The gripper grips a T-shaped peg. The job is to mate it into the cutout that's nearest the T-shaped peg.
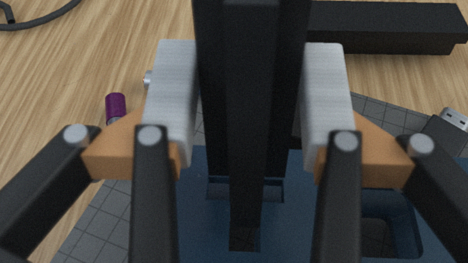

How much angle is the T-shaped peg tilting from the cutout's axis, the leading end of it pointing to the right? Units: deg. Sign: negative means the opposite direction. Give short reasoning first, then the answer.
Leading end at (246, 190)
50 mm back along its center line: (248, 95)
If it were straight, that would be at (255, 92)
The difference has a component of 6.3 px to the left
At about 4.08 px/mm, that's 6.3 / 4.08 = 1.5 mm
Its back end leans asin(1.5 / 50) = 2° that way, so its leading end points to the right
So: 2

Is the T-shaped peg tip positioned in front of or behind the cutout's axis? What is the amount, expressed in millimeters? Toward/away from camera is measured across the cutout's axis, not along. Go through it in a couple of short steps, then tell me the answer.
Leading end at (246, 190), cutout at (244, 212)
Gap along the axis ≈ 8.4 mm
Pushed straight in, it lands at (245, 202)
Its miss has a component of 9.4 px away from the viewer
Scale that way ≈ 2.78 px/mm
Offset = 9.4 / 2.78 = 3.4 mm
So: 3.4 mm behind

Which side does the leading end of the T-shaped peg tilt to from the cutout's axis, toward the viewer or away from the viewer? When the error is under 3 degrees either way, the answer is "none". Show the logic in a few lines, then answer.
Leading end at (246, 190)
50 mm back along its center line: (248, 95)
If it were straight, that would be at (255, 92)
The difference has a component of 3.4 px toward the viewer
At about 3.13 px/mm, that's 3.4 / 3.13 = 1.1 mm
Its back end leans asin(1.1 / 50) = 1° that way, so its leading end points away from the viewer
So: none
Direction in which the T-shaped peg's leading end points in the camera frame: [-0.01, 0.67, 0.74]
